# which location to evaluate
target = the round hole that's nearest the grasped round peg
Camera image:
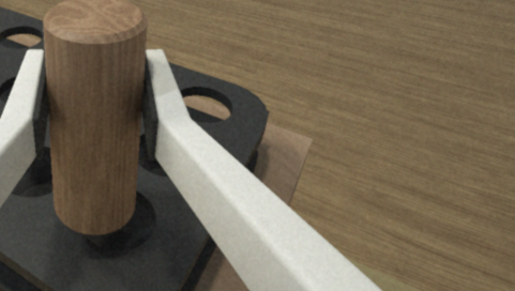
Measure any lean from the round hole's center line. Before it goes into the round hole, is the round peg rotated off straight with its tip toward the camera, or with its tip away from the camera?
It's rotated with its tip toward the camera.

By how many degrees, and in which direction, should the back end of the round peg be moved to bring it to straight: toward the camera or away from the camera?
2°, toward the camera

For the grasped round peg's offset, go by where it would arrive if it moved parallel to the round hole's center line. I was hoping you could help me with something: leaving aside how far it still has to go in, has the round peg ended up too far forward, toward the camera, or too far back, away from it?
forward

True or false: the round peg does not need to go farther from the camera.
False

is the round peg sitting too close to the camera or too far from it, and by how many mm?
too close to the camera, 3 mm

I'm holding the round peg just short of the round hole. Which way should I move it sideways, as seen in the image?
Right.

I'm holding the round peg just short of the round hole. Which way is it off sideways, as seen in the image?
Left.
